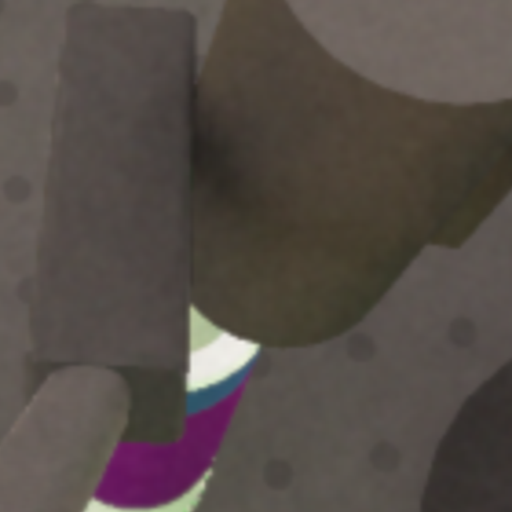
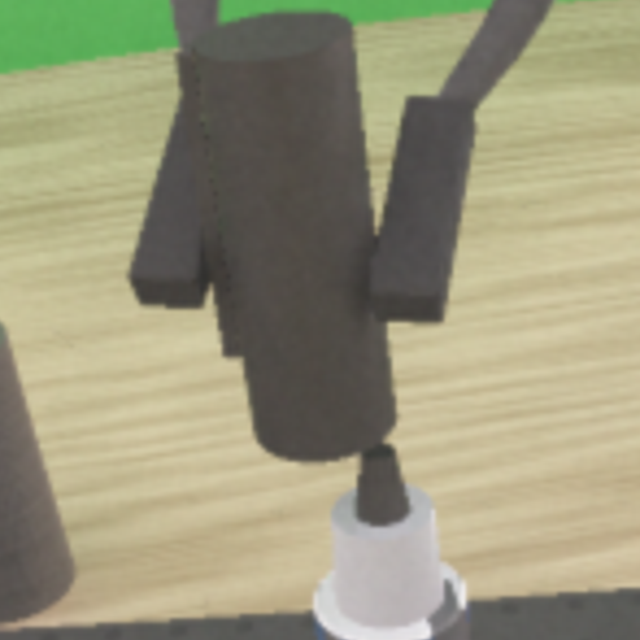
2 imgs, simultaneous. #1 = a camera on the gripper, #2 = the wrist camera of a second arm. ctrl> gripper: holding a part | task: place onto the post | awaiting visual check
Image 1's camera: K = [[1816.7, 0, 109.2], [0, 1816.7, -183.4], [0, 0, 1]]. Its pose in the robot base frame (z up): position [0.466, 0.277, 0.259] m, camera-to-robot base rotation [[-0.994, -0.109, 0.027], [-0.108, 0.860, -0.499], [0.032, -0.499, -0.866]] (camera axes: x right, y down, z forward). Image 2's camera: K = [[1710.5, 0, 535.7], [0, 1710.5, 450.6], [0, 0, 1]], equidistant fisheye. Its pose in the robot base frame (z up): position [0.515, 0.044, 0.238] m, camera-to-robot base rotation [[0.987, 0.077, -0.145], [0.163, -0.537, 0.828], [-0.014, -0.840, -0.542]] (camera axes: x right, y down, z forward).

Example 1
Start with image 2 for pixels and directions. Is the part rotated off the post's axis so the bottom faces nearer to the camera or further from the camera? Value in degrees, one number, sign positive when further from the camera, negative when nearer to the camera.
-1.5

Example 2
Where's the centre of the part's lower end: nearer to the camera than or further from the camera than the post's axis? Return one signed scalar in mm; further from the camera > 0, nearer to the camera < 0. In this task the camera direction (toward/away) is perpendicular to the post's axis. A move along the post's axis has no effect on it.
5

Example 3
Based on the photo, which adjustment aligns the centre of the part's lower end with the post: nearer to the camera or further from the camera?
Nearer

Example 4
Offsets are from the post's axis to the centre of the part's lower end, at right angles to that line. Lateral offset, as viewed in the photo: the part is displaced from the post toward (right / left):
Left

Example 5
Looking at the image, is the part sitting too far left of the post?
Yes

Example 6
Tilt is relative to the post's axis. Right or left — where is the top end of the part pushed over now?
It is pushed over to the left.

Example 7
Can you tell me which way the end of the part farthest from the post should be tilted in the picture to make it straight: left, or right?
Right

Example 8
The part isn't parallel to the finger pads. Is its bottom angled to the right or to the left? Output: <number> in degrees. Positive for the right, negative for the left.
4.5
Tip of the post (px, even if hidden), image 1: (182, 189)
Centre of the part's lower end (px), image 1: (277, 225)
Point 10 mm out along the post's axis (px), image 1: (190, 147)
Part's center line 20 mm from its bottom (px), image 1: (323, 144)
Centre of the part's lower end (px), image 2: (325, 425)
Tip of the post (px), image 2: (378, 450)
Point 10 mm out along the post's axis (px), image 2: (373, 386)
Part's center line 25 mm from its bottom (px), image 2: (302, 258)
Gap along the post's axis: 2 mm
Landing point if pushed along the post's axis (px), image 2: (326, 435)
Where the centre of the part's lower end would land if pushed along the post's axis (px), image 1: (275, 231)
